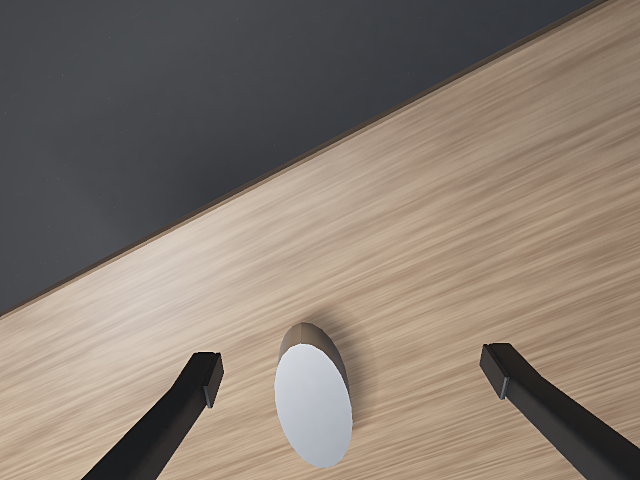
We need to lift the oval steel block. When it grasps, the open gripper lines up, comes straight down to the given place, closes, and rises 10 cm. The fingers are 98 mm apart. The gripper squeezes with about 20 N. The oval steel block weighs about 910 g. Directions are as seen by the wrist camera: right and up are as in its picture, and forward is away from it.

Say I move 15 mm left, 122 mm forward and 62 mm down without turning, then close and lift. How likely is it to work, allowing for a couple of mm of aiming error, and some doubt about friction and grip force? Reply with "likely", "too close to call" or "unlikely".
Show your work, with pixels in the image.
Open fingertips: [249, 386] and [382, 382]
Their height above the table: 11 mm
Way in: clear.
The fingers overlap it by 12 mm from their tips.
Width at the pads: 52 mm
Once gripped, the pads press on it about 5° from head-on.
Weight: about 910 g
Center of mass: [314, 398], 13 mm horizontally from the middle of where it's gripped
The pads can hold that.
Answer: likely
